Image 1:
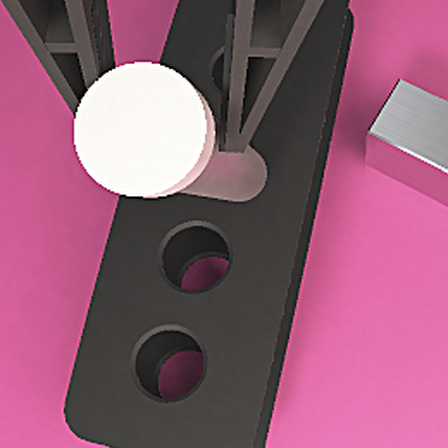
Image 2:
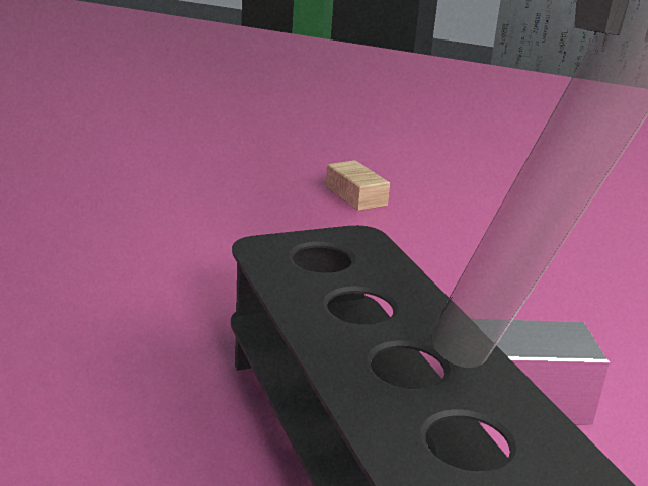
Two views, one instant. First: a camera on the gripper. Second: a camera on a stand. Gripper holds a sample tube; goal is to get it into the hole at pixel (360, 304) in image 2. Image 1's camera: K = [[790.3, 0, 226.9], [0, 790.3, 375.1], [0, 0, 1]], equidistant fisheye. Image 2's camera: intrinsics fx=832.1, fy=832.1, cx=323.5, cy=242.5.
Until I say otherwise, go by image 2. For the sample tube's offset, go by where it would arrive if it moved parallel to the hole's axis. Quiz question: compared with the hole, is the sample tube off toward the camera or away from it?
Toward it
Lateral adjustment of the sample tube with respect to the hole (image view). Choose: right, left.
Left
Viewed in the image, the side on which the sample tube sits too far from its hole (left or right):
Right
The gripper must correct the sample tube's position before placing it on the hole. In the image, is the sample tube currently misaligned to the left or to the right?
To the right
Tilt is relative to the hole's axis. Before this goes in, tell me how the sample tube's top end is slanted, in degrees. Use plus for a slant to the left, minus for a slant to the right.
-14.0°
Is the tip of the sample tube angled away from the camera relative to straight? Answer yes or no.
yes
